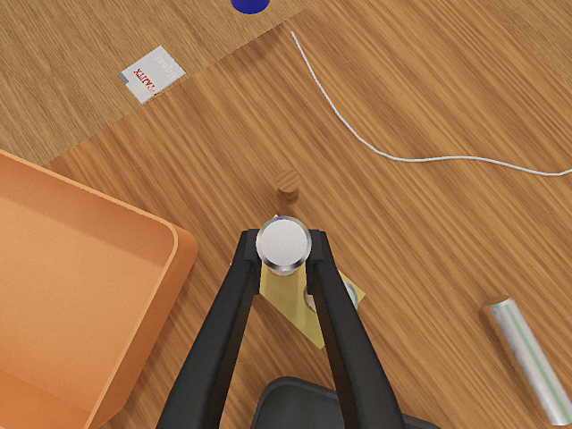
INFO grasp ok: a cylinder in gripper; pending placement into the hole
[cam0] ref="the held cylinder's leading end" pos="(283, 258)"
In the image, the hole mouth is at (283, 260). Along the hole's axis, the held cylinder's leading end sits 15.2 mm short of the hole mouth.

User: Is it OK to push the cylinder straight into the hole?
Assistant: Yes. It's lined up and straight, so push it straight in.
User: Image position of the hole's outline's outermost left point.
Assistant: (267, 260)
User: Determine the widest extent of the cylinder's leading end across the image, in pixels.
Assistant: 28 px
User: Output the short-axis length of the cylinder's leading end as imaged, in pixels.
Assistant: 28 px
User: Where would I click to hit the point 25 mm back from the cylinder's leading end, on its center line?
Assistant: (283, 255)
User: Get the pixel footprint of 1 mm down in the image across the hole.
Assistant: 1.4
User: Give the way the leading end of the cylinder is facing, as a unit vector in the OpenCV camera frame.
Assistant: [-0.02, 0.22, 0.97]
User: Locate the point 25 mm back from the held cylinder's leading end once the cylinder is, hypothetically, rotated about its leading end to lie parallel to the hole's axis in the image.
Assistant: (283, 256)
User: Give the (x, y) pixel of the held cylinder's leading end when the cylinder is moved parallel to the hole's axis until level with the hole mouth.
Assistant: (283, 260)
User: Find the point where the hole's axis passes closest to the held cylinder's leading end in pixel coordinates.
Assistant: (283, 258)
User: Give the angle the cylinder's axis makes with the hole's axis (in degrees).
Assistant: 1°
